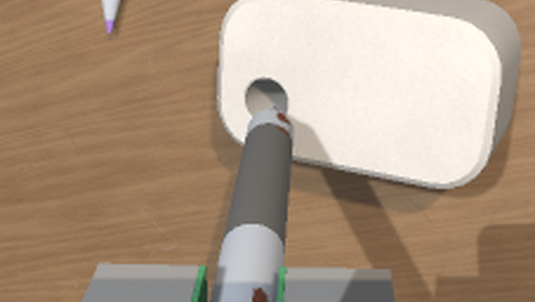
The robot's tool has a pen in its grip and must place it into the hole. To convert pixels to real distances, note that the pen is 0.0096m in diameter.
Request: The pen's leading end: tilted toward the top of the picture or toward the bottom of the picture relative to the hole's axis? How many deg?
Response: up, 2°
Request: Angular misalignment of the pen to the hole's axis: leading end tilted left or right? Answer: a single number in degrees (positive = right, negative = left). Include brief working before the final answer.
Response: Leading end at (274, 108)
50 mm back along its center line: (261, 196)
If it were straight, that would be at (165, 181)
The difference has a component of 88.4 px right
At about 5.23 px/mm, that's 88.4 / 5.23 = 16.9 mm
Its rear end leans asin(16.9 / 50) = 20° that way, so its leading end points left
=> -20
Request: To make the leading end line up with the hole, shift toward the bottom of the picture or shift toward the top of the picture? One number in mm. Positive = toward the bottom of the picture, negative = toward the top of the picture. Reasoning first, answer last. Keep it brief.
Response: Leading end at (274, 108), hole at (265, 101)
Gap along the axis ≈ 4.3 mm
Pushed straight in, it lands at (281, 103)
Its miss has a component of 0.5 px toward the bottom of the picture
Scale that way ≈ 4.27 px/mm
Offset = 0.5 / 4.27 = 0.1 mm
=> -0.1
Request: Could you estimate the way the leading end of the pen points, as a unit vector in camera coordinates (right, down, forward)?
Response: [-0.01, -0.45, 0.89]
